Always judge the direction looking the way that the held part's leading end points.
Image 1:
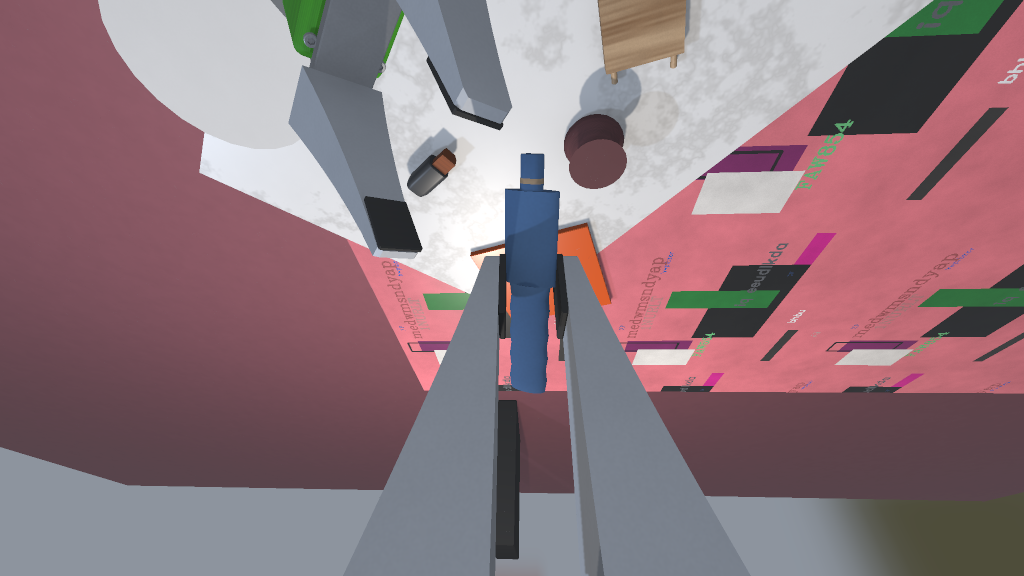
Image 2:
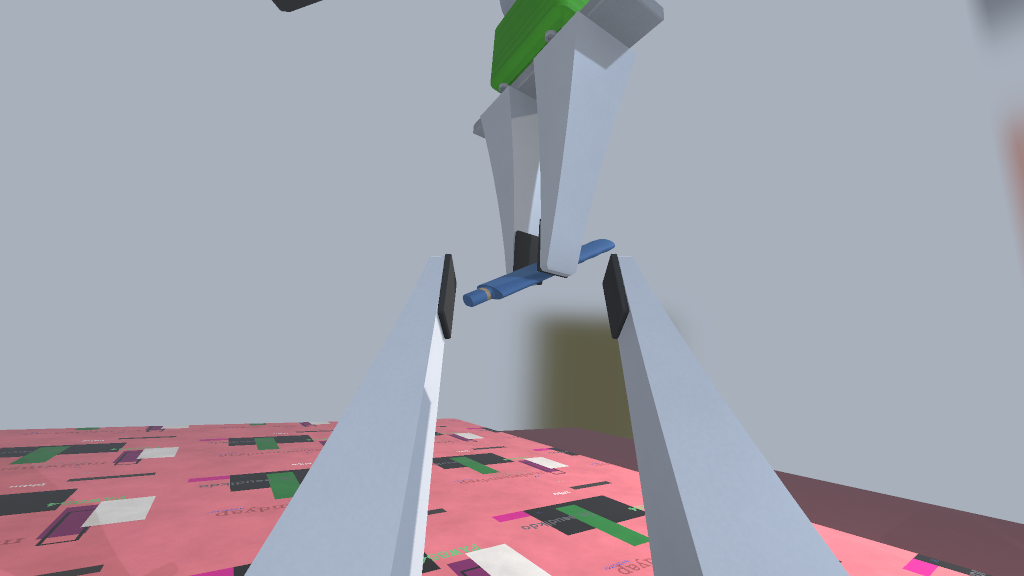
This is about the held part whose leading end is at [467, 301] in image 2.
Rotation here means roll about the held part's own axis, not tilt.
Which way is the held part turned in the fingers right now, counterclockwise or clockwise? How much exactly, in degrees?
20° counterclockwise
